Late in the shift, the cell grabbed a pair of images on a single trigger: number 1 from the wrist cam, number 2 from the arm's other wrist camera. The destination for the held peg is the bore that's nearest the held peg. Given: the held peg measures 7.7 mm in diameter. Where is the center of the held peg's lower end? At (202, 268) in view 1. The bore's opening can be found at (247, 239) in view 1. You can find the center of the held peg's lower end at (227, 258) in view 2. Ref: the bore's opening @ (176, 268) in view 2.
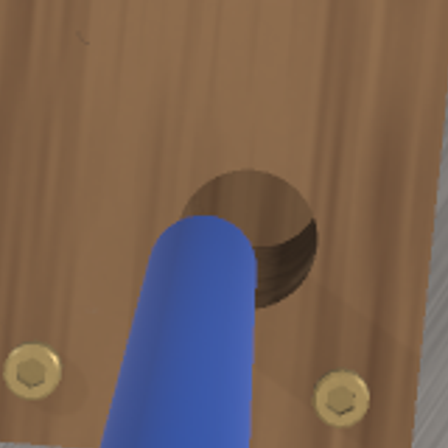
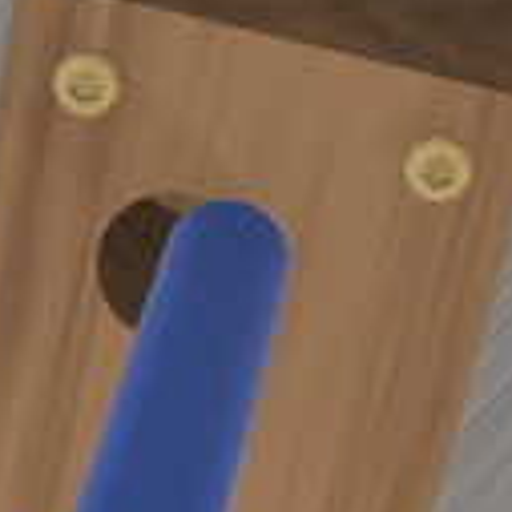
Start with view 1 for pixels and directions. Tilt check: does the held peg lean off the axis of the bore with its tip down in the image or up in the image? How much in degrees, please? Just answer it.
0 degrees

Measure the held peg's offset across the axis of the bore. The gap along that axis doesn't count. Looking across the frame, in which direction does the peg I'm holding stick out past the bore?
To the left.

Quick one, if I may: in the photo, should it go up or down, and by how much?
Up, 1.8 mm

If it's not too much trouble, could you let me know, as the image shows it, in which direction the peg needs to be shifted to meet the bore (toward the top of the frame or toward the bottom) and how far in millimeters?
Toward the top of the frame, 1.8 mm
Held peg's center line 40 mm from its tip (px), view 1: (179, 422)
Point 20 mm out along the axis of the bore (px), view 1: (232, 301)
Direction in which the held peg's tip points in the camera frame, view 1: [-0.08, -0.03, 1.00]
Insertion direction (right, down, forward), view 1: [-0.04, -0.02, 1.00]
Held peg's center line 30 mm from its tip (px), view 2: (169, 451)
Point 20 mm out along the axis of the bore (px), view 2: (147, 393)
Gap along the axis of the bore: 1.5 mm
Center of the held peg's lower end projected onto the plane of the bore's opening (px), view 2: (228, 249)
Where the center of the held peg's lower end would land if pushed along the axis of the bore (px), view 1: (203, 264)

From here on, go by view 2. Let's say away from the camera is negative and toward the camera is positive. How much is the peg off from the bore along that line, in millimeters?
+2.0 mm
